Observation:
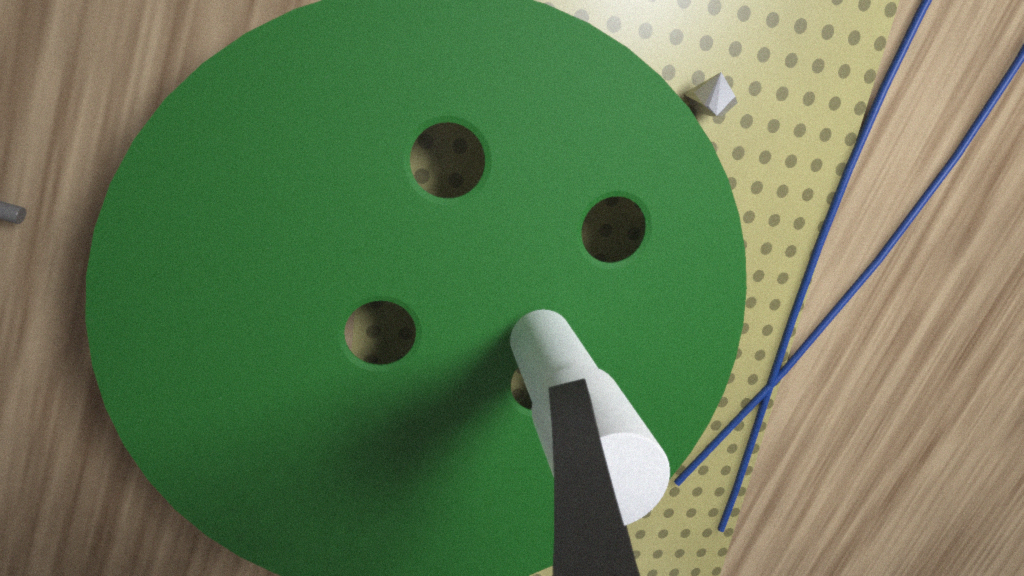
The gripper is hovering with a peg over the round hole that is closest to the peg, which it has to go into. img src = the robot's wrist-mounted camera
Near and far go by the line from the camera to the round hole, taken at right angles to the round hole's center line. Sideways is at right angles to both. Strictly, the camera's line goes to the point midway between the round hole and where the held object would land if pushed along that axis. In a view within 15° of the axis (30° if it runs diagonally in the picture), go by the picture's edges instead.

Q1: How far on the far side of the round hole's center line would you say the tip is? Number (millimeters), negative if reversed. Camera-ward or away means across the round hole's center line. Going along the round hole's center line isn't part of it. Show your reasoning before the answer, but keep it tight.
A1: Tip at [540, 338], round hole at [542, 384]
Gap along the axis ≈ 1.3 mm
Pushed straight in, it lands at [539, 337]
Its miss has a component of 41.9 px to the near side
Scale that way ≈ 2.39 px/mm
Offset = 41.9 / 2.39 = 17.5 mm
=> -17.5

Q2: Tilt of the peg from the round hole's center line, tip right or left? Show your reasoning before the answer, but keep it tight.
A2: Tip at [540, 338]
50 mm back along its center line: [578, 410]
If it were straight, that would be at [585, 409]
The difference has a component of 6.5 px left
At about 3.59 px/mm, that's 6.5 / 3.59 = 1.8 mm
Its tail end leans asin(1.8 / 50) = 2° that way, so its tip points right
=> Right

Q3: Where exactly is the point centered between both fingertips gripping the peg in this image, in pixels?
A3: [585, 443]

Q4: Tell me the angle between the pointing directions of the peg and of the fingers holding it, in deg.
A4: 10

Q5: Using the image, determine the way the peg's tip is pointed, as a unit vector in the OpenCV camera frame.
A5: [-0.16, -0.32, 0.93]

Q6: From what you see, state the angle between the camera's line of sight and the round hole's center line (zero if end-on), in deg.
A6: 31
